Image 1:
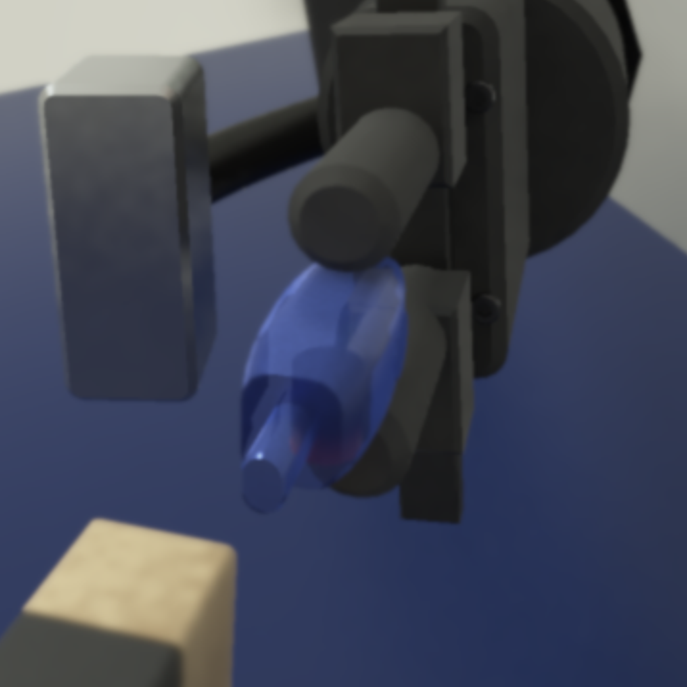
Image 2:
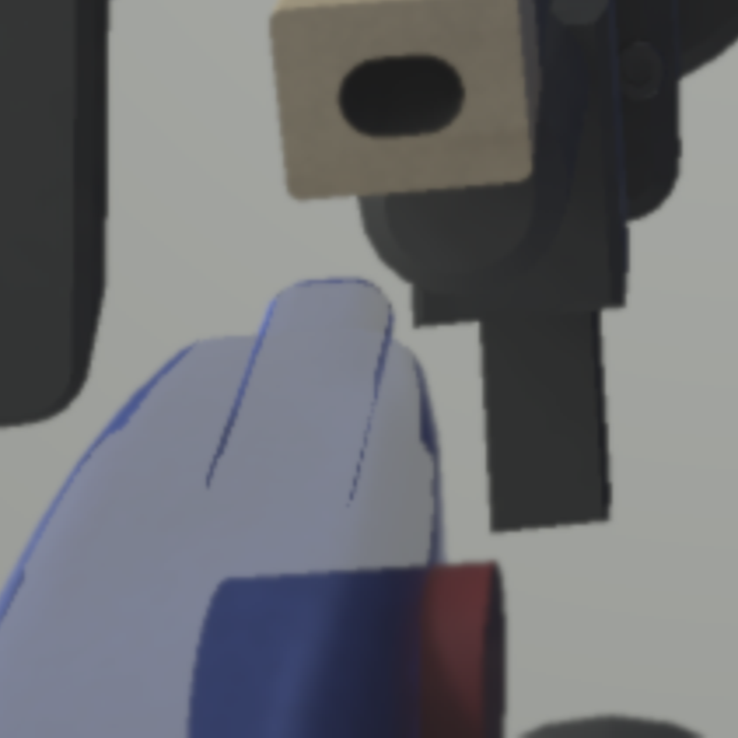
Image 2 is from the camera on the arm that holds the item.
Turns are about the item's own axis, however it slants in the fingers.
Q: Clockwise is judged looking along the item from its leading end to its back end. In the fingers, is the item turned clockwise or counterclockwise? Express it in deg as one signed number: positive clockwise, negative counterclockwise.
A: 5
